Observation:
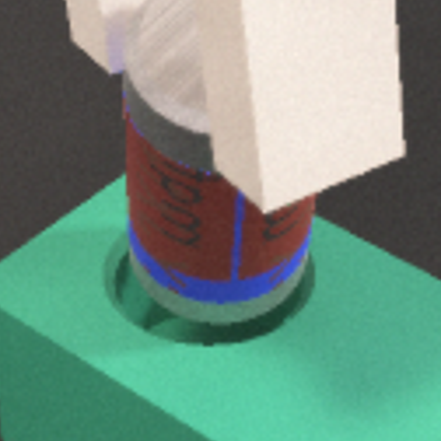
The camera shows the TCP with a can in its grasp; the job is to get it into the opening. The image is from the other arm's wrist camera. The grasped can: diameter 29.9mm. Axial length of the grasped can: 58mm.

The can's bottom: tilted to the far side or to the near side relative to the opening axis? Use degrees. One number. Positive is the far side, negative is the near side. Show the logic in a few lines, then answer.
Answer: If it were straight, the can would be seen about 49° from end-on
It's seen about 31° from end-on
Its rear end leans 49 - 31 = 18° to the near side, so its bottom points to the far side
Answer: 18
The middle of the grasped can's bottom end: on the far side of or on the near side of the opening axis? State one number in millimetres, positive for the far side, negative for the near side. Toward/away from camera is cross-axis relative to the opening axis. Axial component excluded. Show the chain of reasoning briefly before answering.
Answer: Bottom at [217, 250], opening at [209, 271]
Gap along the axis ≈ 7.3 mm
Pushed straight in, it lands at [217, 283]
Its miss has a component of 11.6 px to the near side
Scale that way ≈ 3.92 px/mm
Offset = 11.6 / 3.92 = 3.0 mm
Answer: -3.0
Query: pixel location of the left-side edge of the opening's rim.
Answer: [114, 271]
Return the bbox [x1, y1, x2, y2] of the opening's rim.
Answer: [114, 210, 303, 337]
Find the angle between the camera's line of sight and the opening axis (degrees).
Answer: 48 deg
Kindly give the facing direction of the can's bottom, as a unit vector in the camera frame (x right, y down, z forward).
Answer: [-0.03, 0.57, 0.82]
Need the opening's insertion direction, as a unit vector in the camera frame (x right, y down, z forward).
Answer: [-0.01, 0.80, 0.60]
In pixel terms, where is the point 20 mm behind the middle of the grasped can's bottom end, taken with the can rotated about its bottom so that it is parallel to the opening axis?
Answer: [218, 155]
